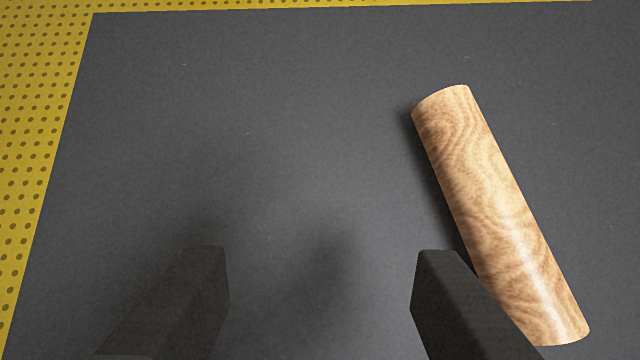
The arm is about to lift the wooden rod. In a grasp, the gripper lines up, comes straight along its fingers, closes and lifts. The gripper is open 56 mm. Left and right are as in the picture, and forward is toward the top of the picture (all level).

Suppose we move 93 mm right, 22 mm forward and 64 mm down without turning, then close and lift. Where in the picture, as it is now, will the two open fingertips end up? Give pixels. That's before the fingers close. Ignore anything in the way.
(434, 226) and (534, 228)

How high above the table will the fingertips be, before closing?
9 mm

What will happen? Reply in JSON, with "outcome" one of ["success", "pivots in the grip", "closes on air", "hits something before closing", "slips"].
{"outcome": "success"}
